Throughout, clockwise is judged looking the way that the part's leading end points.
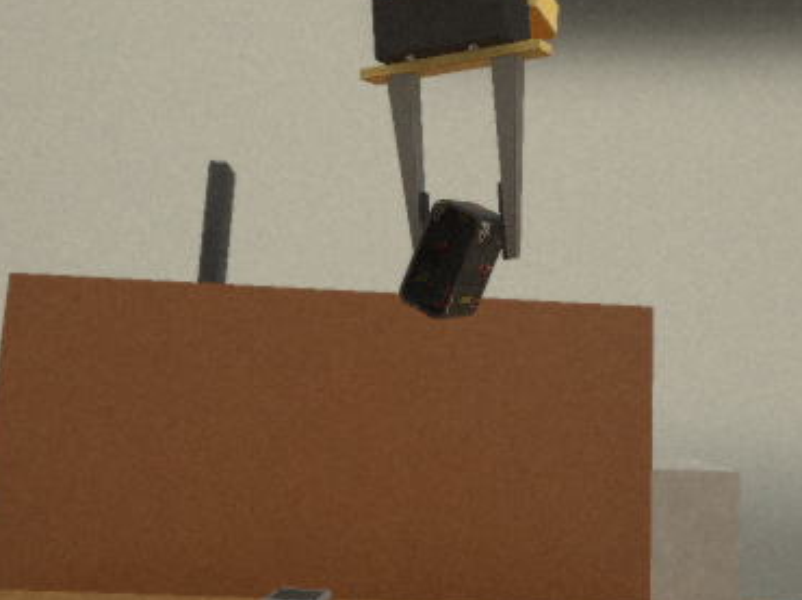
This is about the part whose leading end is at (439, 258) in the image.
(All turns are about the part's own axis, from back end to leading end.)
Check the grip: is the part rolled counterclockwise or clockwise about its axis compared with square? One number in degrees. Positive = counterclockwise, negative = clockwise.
29
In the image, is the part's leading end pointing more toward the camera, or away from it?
Toward
